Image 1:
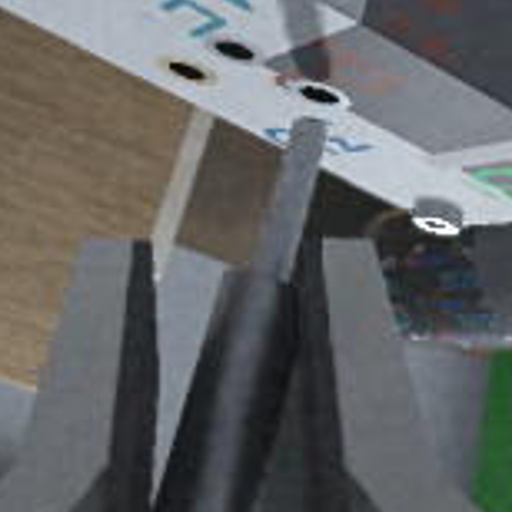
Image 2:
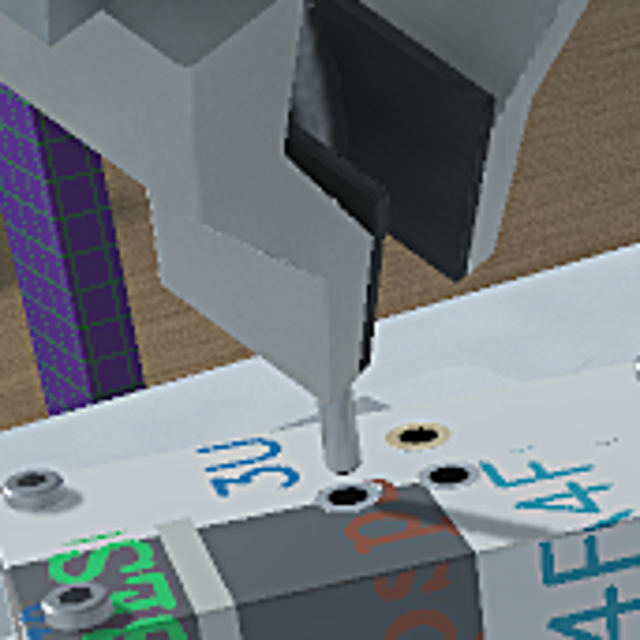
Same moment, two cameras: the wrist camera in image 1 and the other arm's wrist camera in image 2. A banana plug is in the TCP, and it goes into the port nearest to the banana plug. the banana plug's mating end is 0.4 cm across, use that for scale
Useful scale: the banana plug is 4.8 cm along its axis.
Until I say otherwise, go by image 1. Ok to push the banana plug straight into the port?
Yes. It's lined up and straight, so guide it straight in.
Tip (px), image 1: (311, 122)
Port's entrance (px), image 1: (319, 95)
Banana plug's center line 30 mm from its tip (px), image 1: (232, 412)
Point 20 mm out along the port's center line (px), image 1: (271, 272)
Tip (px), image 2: (344, 469)
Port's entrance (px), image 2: (347, 496)
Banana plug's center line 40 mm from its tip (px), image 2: (294, 93)
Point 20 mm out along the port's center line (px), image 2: (323, 322)
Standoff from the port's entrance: 3 mm
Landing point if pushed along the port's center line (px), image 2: (348, 496)
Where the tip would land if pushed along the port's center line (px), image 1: (319, 95)
